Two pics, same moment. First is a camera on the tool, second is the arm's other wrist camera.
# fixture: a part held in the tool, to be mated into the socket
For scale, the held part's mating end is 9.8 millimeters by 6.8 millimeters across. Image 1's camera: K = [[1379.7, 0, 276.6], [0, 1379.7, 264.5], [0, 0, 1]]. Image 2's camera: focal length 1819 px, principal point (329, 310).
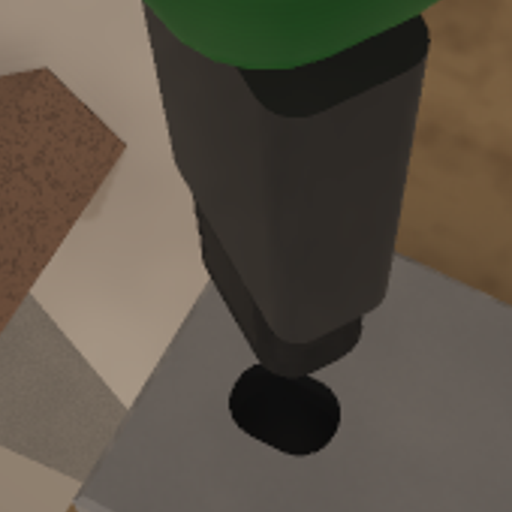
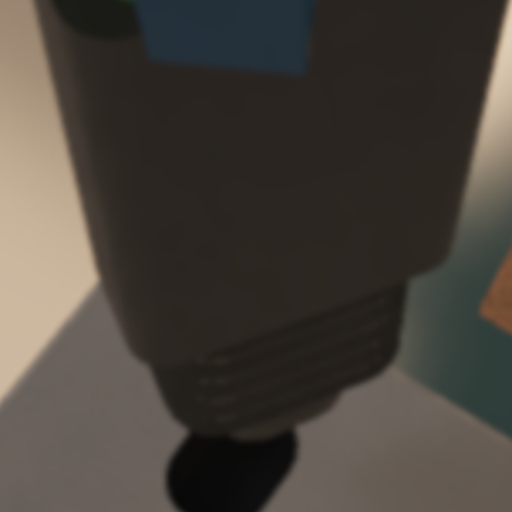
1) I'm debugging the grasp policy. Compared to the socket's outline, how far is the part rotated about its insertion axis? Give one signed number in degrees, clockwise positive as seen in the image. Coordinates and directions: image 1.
33°
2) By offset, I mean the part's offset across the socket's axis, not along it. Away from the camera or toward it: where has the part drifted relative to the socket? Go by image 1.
Away from it
